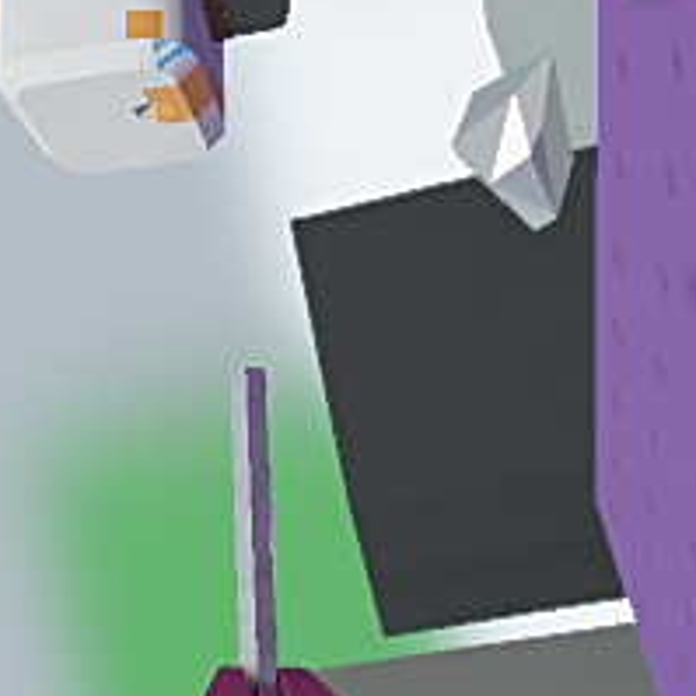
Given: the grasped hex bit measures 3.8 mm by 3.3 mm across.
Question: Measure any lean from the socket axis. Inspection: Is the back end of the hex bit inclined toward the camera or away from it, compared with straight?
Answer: The back end is inclined 4° away from the camera.
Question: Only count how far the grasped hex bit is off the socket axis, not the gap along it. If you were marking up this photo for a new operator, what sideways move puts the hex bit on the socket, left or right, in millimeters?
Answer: Left, 8.7 mm
